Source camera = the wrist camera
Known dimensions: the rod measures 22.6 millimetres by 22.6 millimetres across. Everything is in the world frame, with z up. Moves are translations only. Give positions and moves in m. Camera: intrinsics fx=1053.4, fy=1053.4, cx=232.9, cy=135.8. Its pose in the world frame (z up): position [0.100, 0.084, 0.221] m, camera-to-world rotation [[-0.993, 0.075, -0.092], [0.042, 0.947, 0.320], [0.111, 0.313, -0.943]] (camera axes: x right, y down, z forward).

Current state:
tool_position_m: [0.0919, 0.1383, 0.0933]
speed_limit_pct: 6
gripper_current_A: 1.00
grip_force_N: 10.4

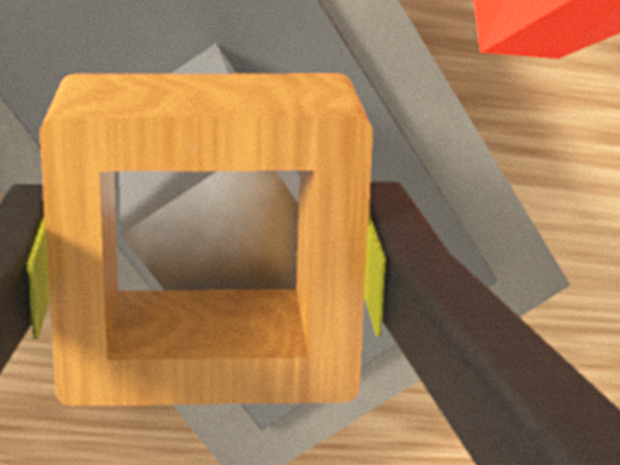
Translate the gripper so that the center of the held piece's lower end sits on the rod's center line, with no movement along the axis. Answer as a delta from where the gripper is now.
[-0.0035, 0.0077, 0.0000]
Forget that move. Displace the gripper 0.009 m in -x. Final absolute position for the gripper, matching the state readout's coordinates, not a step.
[0.0829, 0.1383, 0.0933]
